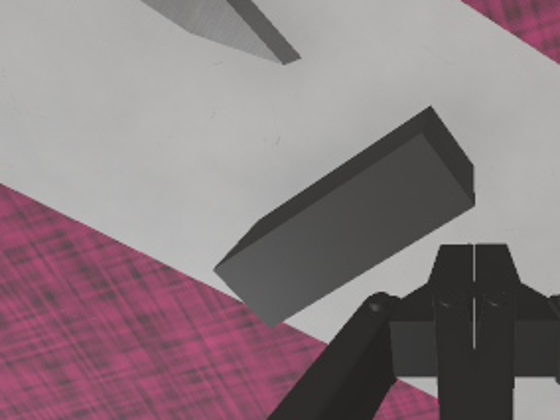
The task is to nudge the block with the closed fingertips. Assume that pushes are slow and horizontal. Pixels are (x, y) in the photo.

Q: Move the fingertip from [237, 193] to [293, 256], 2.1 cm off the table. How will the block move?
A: It slides, and turns counterclockwise by about 35° (seen from above).
